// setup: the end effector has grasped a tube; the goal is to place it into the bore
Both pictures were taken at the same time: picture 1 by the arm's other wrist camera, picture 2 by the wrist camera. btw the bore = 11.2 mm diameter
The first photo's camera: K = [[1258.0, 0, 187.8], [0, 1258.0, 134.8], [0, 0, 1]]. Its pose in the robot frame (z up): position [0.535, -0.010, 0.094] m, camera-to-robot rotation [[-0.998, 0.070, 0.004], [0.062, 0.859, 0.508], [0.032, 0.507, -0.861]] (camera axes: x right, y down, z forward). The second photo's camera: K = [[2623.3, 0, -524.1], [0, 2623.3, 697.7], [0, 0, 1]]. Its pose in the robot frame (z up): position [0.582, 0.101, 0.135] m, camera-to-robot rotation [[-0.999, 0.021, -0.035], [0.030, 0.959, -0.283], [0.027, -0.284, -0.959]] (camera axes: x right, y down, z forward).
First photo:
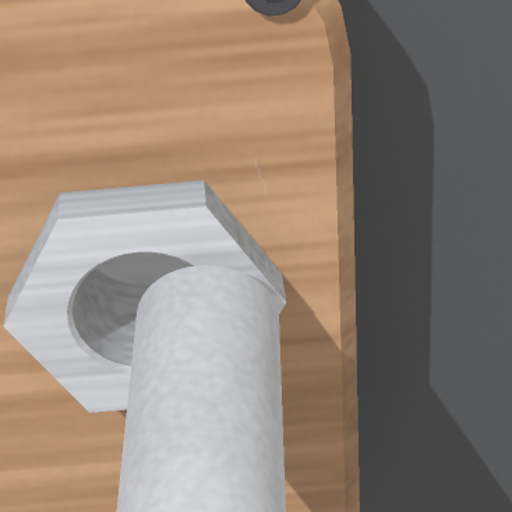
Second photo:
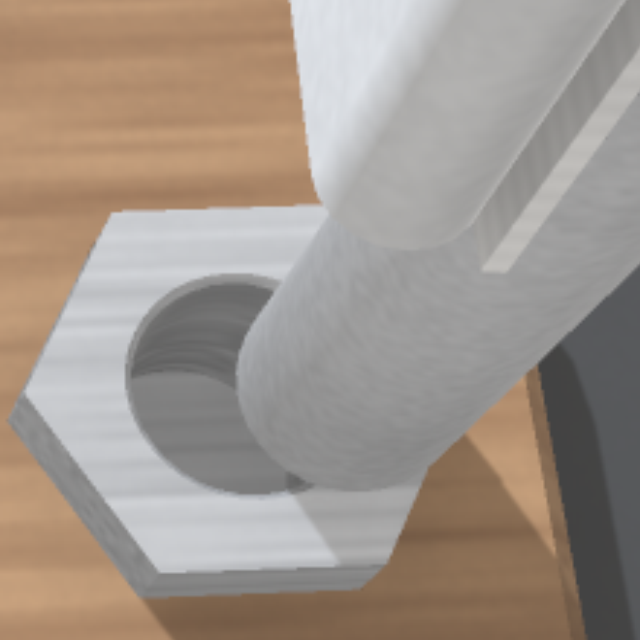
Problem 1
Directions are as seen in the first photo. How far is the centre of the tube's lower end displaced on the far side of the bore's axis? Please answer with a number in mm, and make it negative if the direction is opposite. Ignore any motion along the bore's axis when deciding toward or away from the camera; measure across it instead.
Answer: +0.1
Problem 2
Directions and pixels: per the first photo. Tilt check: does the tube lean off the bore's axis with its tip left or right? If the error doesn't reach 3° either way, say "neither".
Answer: Right
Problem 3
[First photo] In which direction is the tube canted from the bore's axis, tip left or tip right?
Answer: Right
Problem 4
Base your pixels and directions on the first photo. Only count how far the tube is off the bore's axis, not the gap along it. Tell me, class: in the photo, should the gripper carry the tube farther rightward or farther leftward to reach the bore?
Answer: It should carry it farther leftward.
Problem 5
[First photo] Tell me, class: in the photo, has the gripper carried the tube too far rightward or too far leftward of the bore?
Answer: It has carried it too far rightward.
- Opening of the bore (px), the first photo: [144, 314]
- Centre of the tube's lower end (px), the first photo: [207, 319]
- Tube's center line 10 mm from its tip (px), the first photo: [204, 417]
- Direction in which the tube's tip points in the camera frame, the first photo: [0.04, -0.57, 0.82]
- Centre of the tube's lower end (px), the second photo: [350, 383]
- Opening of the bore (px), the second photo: [246, 384]
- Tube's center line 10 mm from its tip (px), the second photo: [413, 309]
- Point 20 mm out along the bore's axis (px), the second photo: [395, 193]
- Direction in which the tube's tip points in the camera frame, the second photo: [0.04, 0.21, 0.98]
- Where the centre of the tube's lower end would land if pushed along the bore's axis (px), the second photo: [345, 389]
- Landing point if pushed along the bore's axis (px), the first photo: [207, 313]
